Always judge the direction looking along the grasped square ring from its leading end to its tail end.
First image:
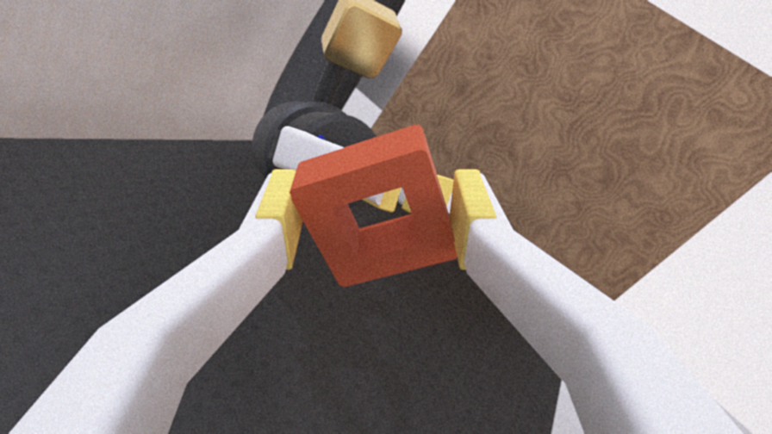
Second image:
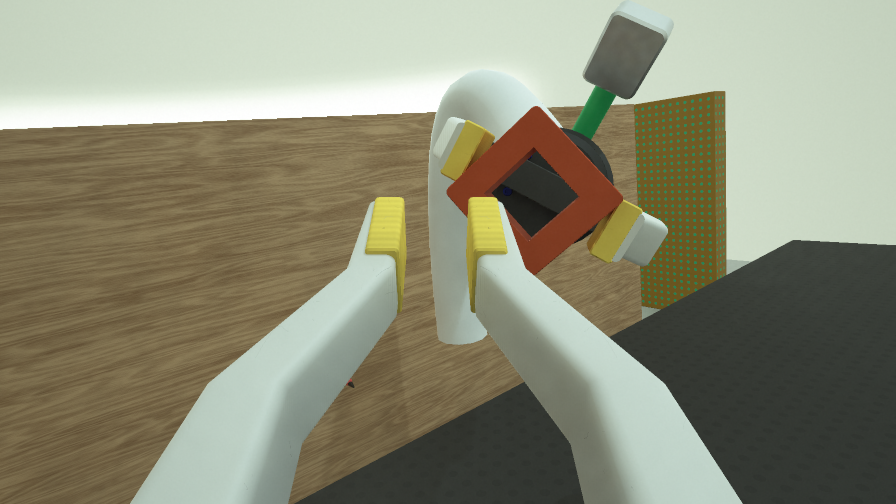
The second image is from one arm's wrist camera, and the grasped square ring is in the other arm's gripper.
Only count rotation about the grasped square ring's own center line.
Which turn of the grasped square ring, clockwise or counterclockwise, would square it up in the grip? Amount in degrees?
Counterclockwise, 19°

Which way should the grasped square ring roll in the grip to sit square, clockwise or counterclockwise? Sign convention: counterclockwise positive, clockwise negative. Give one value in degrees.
19
